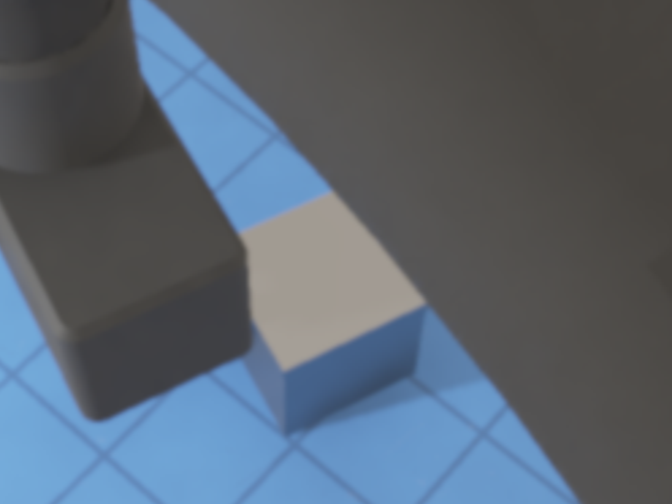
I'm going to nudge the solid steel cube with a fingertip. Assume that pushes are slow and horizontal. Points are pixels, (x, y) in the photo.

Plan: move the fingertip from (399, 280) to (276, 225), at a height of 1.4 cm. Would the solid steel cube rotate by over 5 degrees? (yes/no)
yes
